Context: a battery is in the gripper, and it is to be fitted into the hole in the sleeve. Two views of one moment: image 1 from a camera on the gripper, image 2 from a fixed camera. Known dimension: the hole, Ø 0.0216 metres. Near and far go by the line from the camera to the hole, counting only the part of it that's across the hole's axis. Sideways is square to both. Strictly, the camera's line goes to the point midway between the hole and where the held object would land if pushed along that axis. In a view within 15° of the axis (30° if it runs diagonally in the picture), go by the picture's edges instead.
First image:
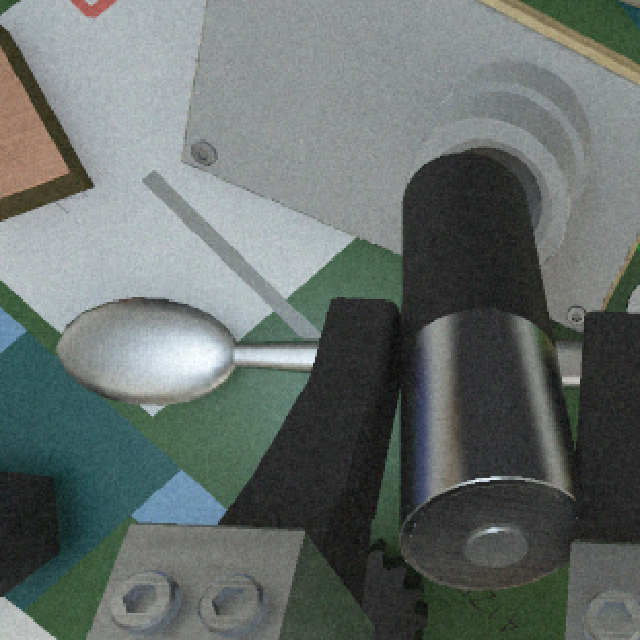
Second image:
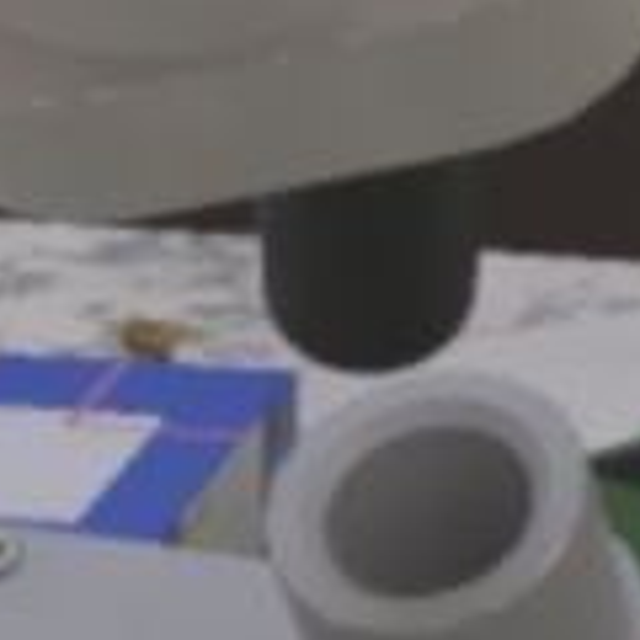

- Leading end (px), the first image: (466, 209)
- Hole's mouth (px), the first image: (487, 204)
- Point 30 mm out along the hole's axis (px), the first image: (461, 263)
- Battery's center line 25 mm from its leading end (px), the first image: (474, 297)
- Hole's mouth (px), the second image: (423, 498)
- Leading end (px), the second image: (370, 282)
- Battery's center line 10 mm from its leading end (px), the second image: (369, 228)
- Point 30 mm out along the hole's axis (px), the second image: (356, 302)
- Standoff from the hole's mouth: 24 mm
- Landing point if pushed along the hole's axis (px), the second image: (423, 440)
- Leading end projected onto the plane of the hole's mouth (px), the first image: (488, 167)
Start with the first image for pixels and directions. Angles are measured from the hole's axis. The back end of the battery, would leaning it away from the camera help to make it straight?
No
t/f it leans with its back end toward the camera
false
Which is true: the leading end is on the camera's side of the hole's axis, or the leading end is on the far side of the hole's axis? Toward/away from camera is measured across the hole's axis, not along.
Camera's side
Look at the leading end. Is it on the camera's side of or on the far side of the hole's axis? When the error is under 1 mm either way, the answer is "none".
Camera's side
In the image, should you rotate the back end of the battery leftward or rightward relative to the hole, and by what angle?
Leftward, 15.8°
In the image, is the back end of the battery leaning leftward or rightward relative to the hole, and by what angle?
Rightward, 15.8°
